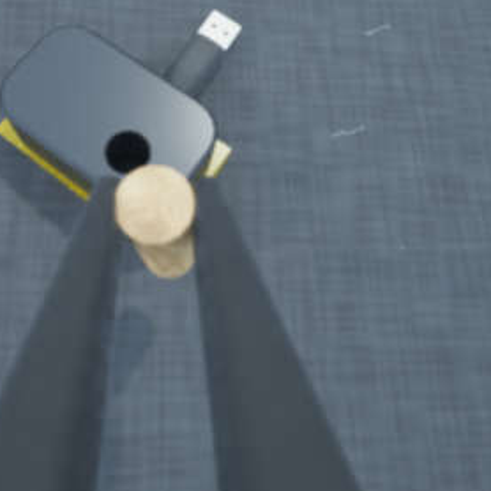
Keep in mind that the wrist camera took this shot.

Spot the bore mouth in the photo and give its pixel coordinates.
(127, 152)
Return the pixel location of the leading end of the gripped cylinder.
(169, 251)
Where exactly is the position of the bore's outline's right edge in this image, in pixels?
(151, 152)
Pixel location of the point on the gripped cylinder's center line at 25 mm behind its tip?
(164, 235)
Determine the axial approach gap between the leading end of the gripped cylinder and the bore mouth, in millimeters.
6.8
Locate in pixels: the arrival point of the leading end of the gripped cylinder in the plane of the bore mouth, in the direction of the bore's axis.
(169, 255)
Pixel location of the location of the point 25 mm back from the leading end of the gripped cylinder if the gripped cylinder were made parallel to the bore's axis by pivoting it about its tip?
(171, 233)
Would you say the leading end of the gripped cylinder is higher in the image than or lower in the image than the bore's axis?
lower
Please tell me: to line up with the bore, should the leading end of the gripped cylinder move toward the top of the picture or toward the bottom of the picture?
up
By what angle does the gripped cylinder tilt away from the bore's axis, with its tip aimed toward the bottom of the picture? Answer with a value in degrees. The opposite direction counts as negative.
-1
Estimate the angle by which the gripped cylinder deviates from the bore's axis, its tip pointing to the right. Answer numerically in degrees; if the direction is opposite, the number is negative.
4
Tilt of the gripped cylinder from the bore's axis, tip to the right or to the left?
right
